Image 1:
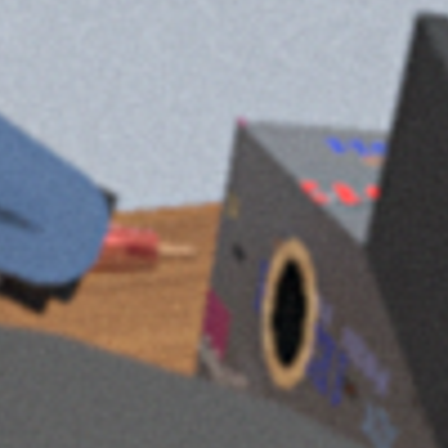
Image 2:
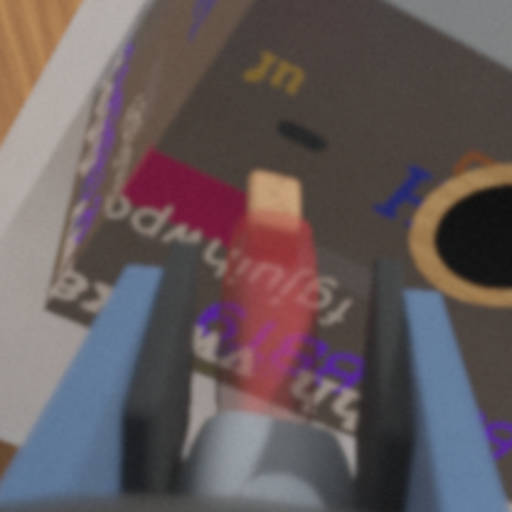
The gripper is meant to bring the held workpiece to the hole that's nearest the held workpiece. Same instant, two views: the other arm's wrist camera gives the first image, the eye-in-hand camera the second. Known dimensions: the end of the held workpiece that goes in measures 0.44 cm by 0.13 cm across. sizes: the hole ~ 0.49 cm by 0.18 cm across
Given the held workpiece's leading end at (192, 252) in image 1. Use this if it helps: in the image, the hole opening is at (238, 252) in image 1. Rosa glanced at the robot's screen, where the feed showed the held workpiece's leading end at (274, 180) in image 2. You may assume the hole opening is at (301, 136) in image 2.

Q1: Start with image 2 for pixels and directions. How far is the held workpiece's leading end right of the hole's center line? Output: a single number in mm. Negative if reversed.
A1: -2.0
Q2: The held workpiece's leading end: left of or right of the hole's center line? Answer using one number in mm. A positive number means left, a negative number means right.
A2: 2.0
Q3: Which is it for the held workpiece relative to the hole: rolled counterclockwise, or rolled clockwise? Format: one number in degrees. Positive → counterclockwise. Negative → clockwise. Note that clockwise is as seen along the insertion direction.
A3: 13
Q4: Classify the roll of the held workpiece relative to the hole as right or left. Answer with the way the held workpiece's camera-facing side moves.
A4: left
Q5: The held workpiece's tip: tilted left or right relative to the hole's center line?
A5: left
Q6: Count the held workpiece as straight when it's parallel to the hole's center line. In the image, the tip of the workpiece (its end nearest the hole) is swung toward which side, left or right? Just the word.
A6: left
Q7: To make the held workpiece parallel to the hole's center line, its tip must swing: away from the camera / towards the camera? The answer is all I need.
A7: away
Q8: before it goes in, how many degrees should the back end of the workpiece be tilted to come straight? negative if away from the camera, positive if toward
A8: +3°
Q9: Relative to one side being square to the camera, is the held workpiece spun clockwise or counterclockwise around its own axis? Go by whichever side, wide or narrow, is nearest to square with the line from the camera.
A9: clockwise
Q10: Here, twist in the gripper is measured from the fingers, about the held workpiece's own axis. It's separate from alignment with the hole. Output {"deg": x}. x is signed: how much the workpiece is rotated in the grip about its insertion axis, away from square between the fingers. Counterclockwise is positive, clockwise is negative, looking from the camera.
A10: {"deg": -13}
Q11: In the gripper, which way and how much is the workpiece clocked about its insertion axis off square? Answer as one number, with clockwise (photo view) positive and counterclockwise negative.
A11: 13°
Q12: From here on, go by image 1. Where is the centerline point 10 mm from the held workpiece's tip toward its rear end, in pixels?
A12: (122, 250)
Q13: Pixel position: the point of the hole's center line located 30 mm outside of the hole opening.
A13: (21, 236)
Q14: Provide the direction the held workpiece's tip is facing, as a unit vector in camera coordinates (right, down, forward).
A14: [0.98, 0.04, 0.19]
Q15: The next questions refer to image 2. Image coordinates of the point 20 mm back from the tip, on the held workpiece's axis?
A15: (266, 368)
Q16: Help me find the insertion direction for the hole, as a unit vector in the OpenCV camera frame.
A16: [0.05, -0.77, 0.64]
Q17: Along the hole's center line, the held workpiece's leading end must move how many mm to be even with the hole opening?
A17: 5.8 mm
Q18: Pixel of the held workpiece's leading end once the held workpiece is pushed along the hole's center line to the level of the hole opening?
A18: (279, 135)
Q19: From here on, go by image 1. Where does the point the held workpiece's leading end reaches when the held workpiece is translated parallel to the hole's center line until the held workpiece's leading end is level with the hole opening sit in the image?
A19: (233, 254)
